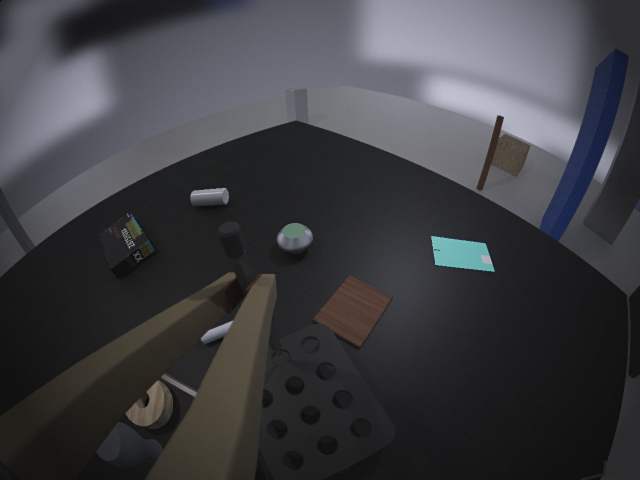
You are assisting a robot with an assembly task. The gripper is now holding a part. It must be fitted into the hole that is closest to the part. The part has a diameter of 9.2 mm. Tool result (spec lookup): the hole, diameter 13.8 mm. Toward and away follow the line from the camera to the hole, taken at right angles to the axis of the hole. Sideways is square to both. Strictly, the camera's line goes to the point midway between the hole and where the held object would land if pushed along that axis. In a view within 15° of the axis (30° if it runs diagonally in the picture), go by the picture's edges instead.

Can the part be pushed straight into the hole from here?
Yes. It's lined up and straight, so push it straight in.

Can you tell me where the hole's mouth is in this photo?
(280,357)

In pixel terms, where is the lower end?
(281,356)

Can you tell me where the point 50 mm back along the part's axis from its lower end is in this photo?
(267,327)

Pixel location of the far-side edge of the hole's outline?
(277,350)

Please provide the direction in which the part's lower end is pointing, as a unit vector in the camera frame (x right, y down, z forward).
[0.01, 0.73, 0.68]

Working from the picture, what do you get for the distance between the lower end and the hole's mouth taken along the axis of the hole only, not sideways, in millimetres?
4.0 mm

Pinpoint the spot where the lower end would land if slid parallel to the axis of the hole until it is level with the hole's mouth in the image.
(282,358)
